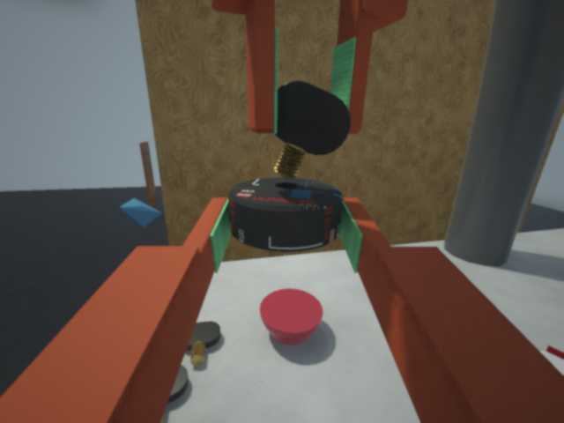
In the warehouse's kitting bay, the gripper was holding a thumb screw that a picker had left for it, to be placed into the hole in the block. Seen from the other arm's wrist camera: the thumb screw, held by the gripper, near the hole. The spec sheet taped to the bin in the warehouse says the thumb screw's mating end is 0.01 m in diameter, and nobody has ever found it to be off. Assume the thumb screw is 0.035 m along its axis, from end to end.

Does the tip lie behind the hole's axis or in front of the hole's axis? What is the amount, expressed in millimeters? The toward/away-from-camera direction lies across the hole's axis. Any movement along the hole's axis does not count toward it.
0 mm
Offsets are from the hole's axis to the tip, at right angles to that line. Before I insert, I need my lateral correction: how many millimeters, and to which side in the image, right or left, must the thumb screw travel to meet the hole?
1 mm, right
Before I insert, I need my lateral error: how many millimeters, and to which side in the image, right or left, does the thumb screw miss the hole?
1 mm, left
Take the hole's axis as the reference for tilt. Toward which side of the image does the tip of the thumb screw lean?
Left
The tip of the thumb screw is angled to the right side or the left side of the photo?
It is angled to the left side.
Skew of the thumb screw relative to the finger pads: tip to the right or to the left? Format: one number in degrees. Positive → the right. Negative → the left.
-20
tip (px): [284, 174]
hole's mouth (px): [287, 185]
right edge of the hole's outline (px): [299, 185]
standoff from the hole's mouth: 5 mm
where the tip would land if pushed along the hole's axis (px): [283, 185]
